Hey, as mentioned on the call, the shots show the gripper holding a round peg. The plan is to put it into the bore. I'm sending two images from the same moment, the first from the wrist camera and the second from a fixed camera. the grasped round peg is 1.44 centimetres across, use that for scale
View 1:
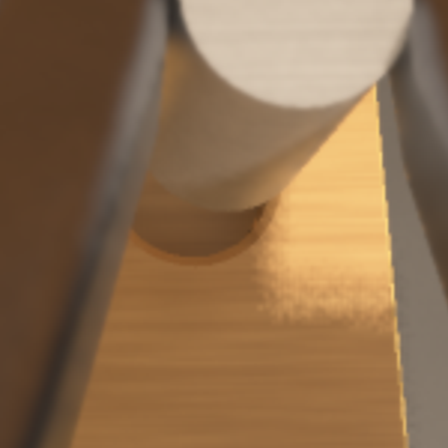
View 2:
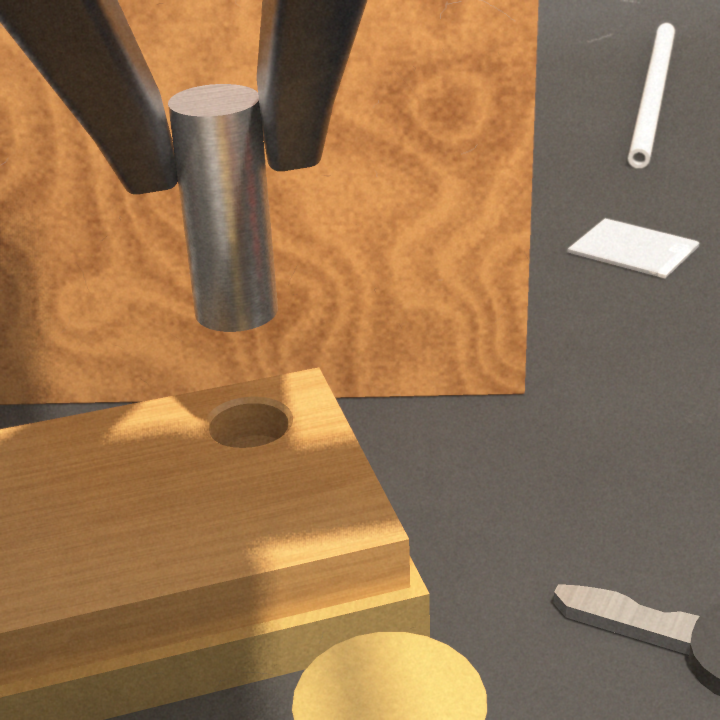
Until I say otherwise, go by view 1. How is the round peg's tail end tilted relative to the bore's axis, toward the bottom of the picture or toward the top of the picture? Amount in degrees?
0 degrees
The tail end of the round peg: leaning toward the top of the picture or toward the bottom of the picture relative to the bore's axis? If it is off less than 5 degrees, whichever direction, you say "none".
none
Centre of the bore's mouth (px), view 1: (190, 172)
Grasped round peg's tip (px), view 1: (222, 119)
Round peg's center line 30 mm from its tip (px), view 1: (277, 24)
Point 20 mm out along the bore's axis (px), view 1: (217, 127)
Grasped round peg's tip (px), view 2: (236, 310)
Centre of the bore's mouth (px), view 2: (248, 421)
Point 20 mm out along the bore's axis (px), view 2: (238, 327)
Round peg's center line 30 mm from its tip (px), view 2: (219, 148)
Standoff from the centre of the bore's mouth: 23.3 mm
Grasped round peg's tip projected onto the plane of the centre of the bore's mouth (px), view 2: (248, 421)
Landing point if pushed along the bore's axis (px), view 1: (190, 173)
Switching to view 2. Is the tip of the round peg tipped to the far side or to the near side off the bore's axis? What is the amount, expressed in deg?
0 degrees
